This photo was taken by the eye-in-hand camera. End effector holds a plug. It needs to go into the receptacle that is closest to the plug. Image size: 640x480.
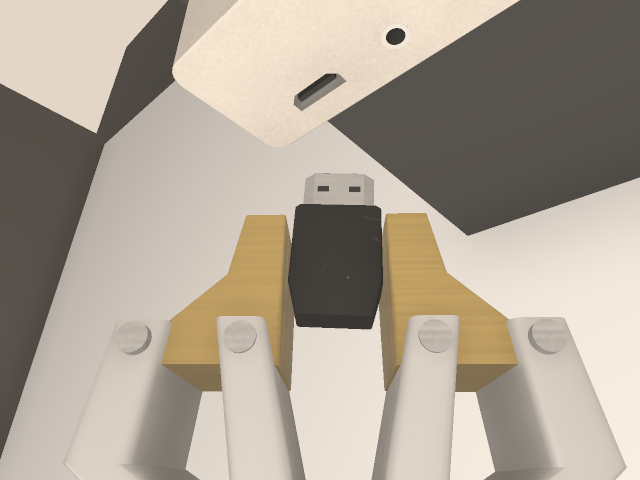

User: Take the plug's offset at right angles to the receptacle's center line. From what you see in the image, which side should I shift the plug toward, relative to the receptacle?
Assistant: The left

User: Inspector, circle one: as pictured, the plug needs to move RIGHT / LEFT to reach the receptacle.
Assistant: Left

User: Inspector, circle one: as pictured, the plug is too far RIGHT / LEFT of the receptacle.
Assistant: Right

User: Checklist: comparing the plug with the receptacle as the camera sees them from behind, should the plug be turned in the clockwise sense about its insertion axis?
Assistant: No

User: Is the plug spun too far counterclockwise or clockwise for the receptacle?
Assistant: Clockwise

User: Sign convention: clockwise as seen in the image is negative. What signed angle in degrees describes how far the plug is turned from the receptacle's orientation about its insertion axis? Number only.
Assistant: -39.7

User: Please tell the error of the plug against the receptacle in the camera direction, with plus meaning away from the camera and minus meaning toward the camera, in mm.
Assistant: -0.6 mm

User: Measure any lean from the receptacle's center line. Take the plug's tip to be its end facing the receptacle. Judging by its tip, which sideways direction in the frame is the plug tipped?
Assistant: Right

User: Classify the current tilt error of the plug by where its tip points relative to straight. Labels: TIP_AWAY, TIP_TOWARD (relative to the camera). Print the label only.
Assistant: TIP_AWAY

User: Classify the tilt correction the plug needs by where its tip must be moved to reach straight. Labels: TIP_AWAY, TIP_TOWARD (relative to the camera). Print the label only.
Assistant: TIP_TOWARD

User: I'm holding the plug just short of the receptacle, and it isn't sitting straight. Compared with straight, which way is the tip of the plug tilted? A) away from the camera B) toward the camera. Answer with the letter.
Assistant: A
